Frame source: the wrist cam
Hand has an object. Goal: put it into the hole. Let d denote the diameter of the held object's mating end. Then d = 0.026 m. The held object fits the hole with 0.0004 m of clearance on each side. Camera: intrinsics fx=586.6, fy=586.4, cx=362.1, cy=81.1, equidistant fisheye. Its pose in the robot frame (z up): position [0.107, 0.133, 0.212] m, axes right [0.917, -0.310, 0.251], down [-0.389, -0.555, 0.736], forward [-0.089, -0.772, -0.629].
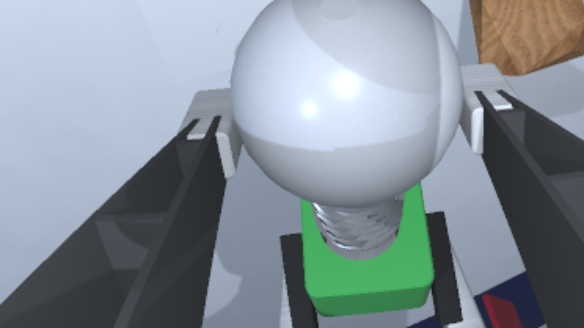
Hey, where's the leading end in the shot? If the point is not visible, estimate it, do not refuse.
(358, 212)

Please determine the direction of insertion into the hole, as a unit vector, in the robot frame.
[-0.27, -0.96, -0.10]

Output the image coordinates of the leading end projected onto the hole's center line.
(356, 190)

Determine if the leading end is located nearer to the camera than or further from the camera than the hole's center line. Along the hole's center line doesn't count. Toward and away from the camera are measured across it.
Nearer

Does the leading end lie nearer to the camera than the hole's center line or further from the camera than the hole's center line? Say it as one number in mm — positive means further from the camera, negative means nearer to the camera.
-6.9

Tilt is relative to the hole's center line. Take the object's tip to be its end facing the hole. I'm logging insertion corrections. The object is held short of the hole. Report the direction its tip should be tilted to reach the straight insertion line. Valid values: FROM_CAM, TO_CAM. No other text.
FROM_CAM

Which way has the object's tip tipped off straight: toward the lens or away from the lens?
Toward the lens, by 5°.

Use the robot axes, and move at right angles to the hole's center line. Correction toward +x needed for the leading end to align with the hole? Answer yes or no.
Yes

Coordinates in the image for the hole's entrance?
(359, 222)

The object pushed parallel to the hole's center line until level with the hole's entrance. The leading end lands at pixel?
(361, 241)

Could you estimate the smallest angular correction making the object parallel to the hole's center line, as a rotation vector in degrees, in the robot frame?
[5, -1, 1]

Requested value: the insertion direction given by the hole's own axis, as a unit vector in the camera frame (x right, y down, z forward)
[0.03, 0.56, 0.83]

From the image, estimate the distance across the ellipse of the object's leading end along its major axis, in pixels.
82 px

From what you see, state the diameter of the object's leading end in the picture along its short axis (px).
72 px
